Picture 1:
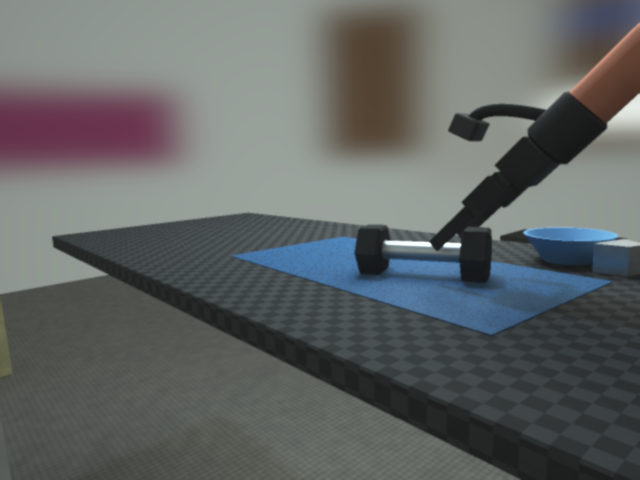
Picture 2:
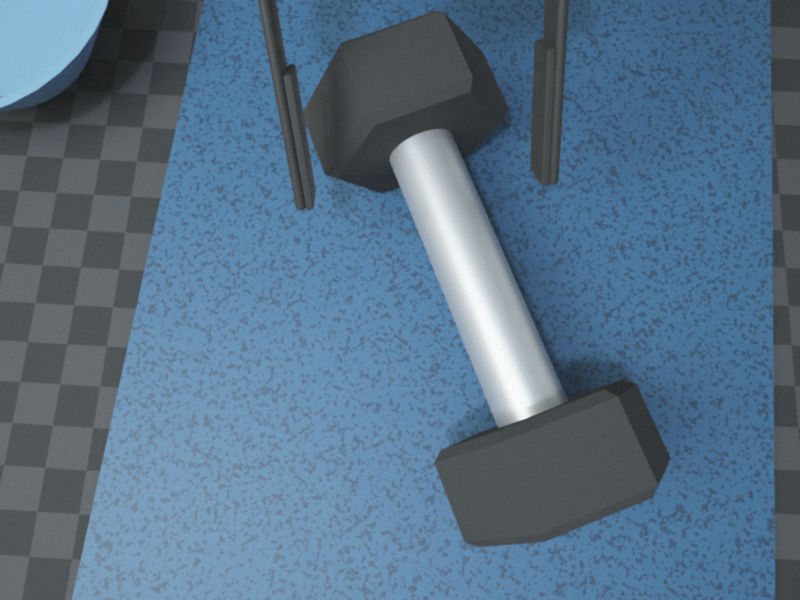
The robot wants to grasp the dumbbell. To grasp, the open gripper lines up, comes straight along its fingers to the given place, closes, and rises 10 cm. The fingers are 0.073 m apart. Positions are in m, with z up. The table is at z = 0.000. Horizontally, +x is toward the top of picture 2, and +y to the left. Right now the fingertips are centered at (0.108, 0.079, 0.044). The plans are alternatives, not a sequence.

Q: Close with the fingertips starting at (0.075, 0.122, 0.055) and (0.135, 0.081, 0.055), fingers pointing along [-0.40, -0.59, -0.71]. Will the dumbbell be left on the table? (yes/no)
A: yes

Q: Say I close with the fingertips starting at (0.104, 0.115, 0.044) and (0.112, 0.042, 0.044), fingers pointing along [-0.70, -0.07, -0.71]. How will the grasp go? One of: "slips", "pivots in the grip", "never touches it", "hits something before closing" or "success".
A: slips
